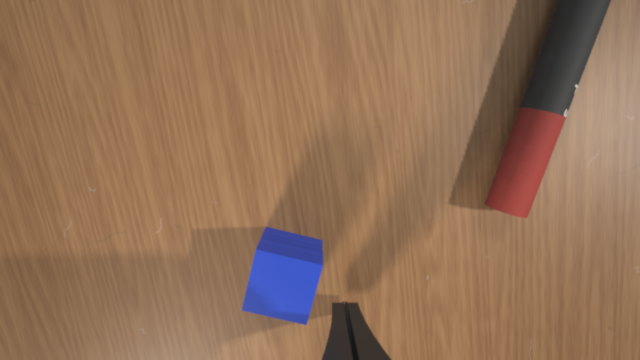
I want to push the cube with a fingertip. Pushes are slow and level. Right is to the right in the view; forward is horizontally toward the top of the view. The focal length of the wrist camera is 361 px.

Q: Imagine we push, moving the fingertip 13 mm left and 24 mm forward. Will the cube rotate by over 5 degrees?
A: Yes

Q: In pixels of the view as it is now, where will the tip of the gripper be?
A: [315, 259]

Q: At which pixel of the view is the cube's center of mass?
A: [284, 272]

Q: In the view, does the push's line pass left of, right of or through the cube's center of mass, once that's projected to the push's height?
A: Right of it
